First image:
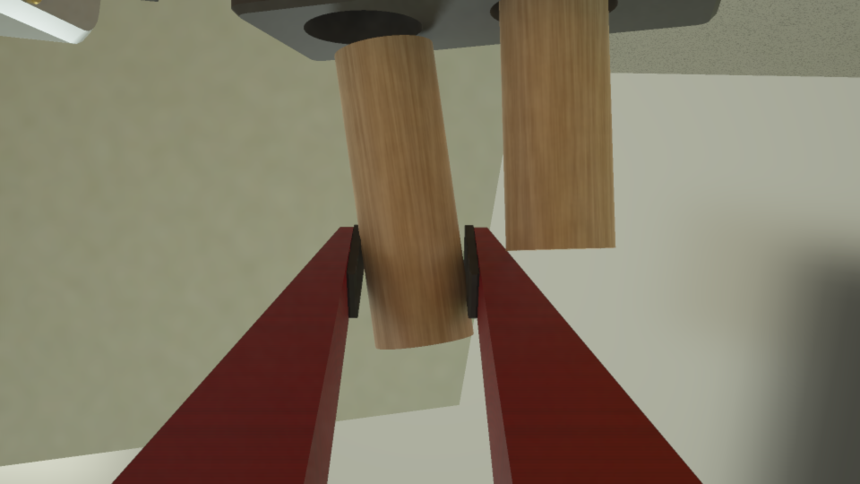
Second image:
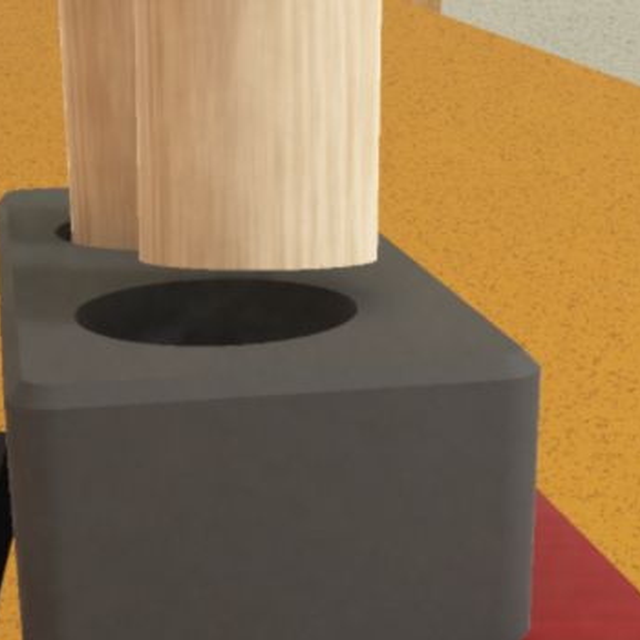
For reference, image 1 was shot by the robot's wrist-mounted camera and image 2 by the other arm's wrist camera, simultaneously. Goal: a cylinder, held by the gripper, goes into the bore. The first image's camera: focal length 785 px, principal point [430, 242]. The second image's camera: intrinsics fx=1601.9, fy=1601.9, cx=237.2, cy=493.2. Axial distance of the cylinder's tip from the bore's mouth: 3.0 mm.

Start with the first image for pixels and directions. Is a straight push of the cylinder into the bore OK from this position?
No. Tilt the cylinder's rear end 7° to the left, pivoting on its tip. Move the cylinder 3 mm to the left and 2 mm toward the viewer. Then guide it straight in.
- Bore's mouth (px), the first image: [363, 28]
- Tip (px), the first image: [383, 50]
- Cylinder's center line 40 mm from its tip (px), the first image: [416, 283]
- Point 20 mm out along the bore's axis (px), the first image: [366, 148]
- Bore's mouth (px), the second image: [216, 309]
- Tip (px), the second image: [257, 258]
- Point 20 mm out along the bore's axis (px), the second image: [207, 10]
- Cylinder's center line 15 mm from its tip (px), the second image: [257, 37]
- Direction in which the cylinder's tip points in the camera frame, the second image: [0.00, 0.97, 0.24]
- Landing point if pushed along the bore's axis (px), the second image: [258, 299]
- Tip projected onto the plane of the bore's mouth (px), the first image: [383, 32]
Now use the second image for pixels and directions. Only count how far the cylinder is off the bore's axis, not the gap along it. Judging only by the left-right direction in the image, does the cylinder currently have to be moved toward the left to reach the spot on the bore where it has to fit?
Yes
